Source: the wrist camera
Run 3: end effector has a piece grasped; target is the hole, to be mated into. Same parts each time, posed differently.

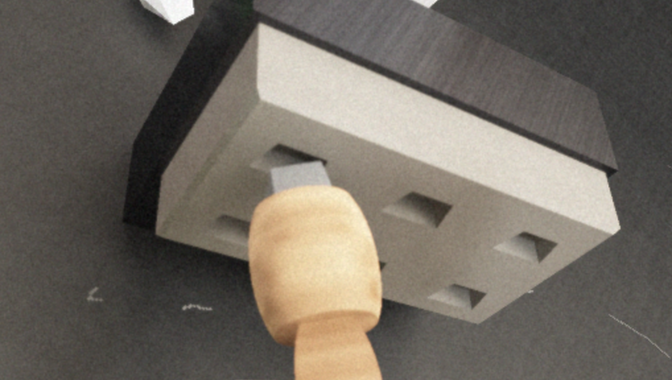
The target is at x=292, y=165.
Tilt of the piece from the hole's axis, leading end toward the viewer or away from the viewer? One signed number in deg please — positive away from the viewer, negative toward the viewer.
-4

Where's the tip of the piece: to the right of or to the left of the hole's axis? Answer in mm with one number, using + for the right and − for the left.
1

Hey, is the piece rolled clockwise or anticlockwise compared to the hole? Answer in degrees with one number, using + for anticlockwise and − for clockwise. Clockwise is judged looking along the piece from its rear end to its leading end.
31

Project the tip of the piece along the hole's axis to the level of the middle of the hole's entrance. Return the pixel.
x=296, y=159

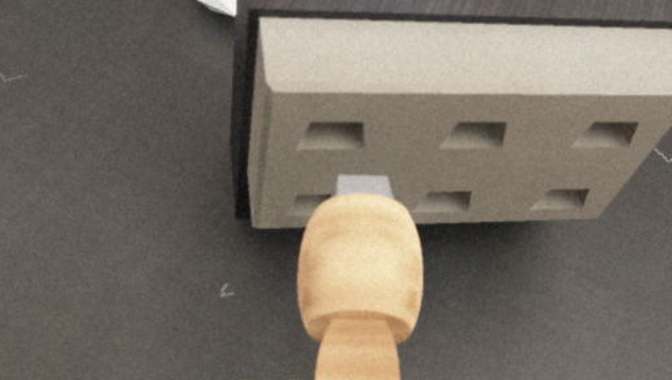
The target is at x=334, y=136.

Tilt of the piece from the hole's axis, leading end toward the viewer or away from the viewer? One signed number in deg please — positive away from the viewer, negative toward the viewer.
7

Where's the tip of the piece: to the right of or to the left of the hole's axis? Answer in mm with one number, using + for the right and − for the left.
4

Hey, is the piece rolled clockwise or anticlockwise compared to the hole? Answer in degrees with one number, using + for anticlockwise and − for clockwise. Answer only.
9

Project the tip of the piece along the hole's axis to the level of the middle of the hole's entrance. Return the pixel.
x=353, y=135

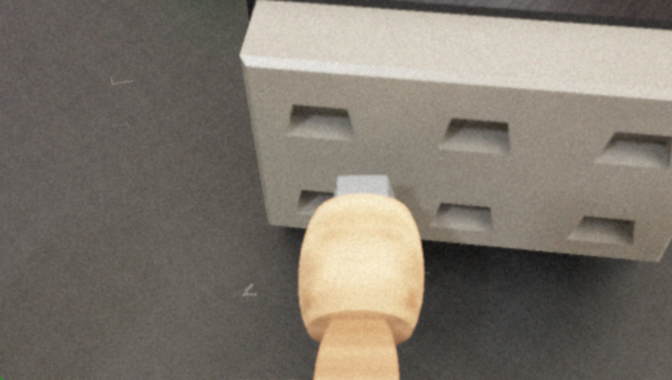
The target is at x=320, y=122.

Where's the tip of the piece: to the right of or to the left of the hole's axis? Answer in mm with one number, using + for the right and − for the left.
11

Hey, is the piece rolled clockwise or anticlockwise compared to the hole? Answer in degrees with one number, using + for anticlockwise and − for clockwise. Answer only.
2

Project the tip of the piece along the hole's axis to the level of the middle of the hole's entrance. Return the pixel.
x=369, y=150

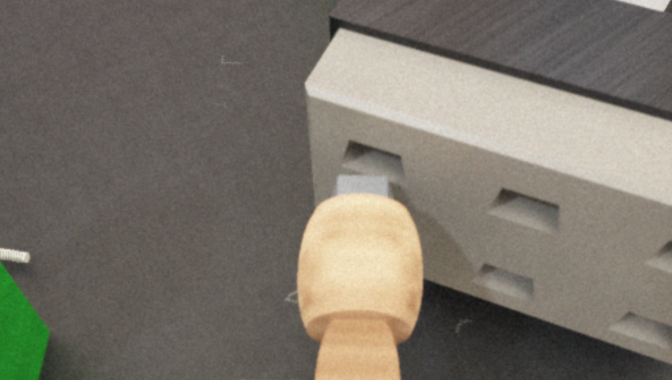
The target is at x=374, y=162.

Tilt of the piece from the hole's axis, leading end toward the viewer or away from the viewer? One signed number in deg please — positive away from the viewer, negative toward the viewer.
8

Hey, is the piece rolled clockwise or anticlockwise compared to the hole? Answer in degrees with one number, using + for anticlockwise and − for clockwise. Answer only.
-1

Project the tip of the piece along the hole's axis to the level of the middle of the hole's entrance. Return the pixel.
x=370, y=171

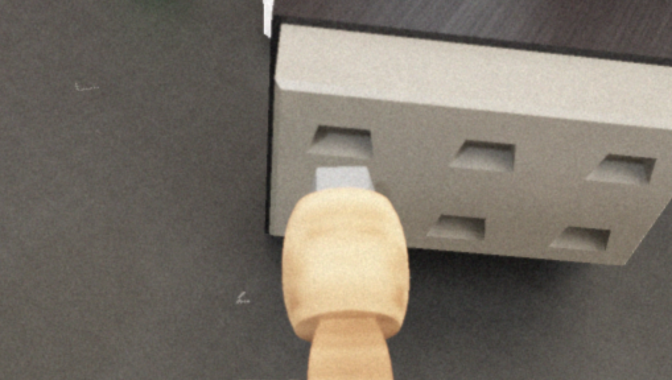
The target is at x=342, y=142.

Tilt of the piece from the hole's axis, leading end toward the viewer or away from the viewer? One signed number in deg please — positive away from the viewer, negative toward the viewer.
-3

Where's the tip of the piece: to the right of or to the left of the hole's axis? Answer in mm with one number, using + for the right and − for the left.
0

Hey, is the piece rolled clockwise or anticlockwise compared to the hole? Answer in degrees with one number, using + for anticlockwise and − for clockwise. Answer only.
6

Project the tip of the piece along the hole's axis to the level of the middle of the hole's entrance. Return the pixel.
x=344, y=122

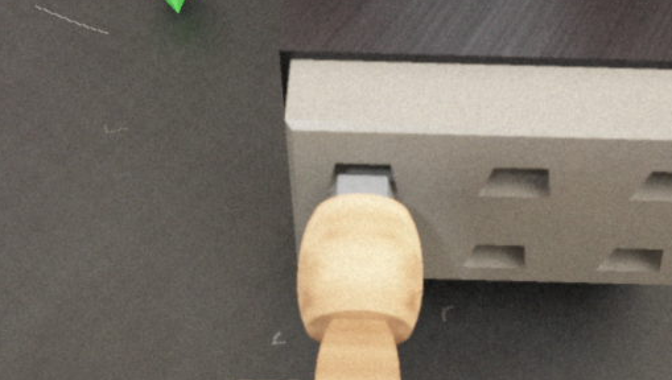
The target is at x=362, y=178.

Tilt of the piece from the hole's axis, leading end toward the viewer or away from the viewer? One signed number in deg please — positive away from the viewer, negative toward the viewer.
0

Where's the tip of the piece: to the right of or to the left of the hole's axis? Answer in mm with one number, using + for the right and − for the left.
0

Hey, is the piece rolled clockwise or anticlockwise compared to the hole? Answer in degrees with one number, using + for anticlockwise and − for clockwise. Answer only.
0

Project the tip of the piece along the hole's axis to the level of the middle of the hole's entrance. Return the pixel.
x=362, y=178
